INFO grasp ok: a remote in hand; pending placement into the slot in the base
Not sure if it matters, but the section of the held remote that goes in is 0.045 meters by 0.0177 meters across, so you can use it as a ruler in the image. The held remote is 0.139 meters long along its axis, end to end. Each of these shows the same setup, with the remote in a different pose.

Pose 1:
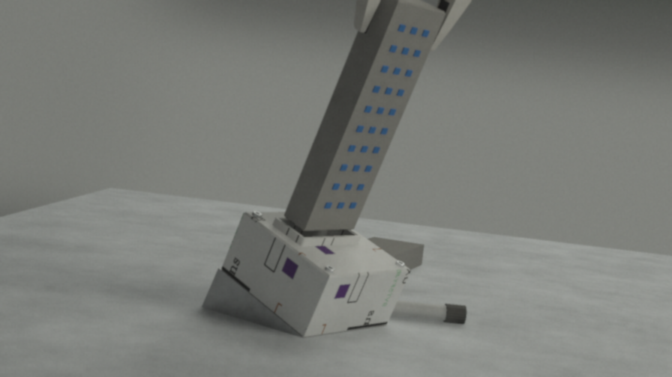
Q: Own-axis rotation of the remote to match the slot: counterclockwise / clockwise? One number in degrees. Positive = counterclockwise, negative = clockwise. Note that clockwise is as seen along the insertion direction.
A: 0
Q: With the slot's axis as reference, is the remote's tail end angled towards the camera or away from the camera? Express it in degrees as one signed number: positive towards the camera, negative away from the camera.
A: 0
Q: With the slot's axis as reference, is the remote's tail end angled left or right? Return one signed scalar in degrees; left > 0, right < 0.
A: 0
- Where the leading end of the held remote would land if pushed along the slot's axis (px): (318, 225)
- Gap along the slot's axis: 1 mm

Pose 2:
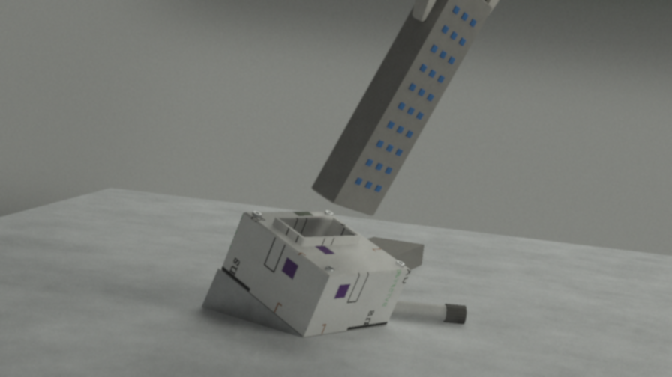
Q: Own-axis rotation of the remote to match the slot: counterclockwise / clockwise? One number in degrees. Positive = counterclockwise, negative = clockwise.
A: -2
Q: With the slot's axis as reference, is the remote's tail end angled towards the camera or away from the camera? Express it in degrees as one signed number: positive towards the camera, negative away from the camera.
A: -10
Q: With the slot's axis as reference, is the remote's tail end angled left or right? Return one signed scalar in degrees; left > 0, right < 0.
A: -7
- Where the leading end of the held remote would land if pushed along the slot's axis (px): (329, 233)
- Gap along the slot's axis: 20 mm

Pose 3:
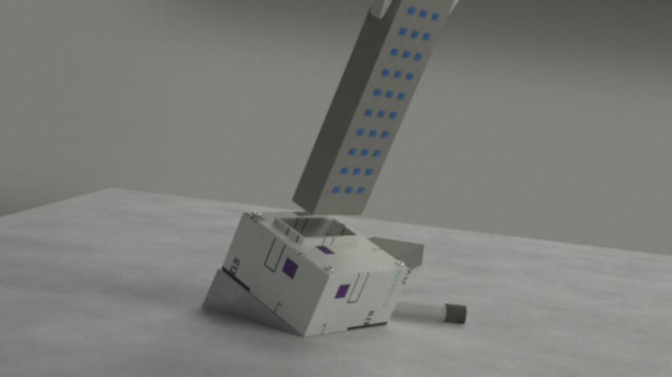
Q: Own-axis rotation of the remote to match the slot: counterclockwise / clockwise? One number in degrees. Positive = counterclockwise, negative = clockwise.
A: 0
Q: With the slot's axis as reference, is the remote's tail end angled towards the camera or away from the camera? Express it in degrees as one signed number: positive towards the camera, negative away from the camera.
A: 0
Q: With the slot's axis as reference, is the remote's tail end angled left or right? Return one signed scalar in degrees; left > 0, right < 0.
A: 0
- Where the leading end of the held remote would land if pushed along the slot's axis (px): (319, 226)
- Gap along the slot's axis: 12 mm

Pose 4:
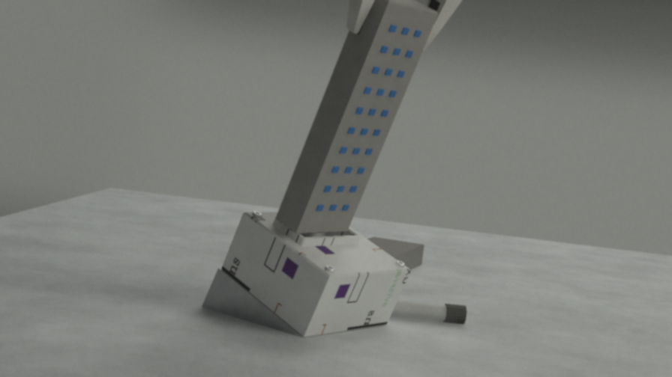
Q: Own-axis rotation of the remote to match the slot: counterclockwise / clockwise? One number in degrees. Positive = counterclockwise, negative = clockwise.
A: +1
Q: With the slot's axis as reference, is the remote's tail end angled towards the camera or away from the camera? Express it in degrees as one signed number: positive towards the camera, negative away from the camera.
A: 0
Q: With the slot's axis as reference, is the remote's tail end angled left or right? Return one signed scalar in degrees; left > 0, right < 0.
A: +1
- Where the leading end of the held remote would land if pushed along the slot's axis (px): (311, 226)
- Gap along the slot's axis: 0 mm

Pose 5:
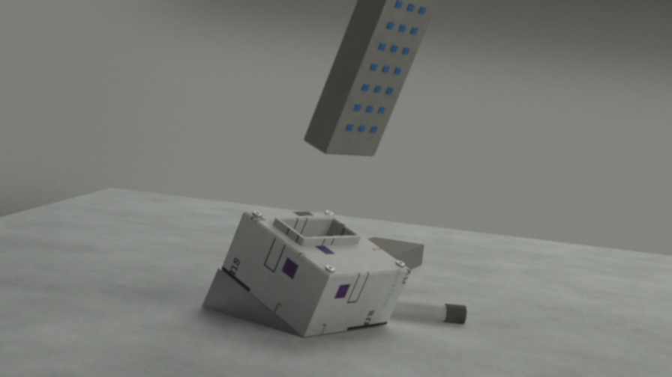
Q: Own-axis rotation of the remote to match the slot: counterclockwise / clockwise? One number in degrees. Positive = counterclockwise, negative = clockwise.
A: -1
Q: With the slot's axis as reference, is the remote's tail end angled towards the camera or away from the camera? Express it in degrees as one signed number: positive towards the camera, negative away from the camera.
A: -1
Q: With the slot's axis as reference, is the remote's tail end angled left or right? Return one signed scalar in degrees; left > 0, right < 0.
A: +1
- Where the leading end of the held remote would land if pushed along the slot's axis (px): (308, 223)
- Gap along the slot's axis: 49 mm

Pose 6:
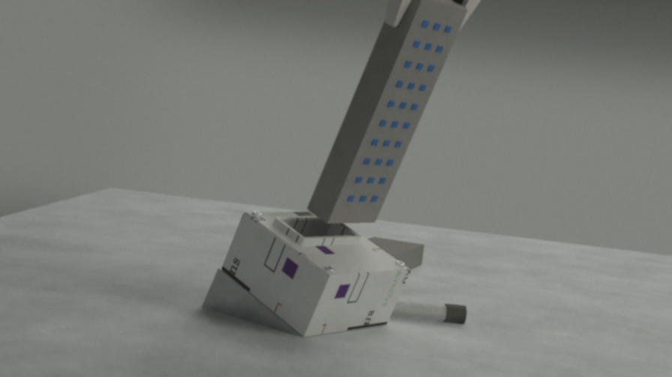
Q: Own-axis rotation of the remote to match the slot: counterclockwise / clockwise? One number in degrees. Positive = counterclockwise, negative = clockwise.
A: 0
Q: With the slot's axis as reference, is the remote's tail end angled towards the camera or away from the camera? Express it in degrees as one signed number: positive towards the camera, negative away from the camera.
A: 0
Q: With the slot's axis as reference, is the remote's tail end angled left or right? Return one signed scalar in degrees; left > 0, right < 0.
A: 0
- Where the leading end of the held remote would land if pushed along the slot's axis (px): (336, 227)
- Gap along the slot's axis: 7 mm
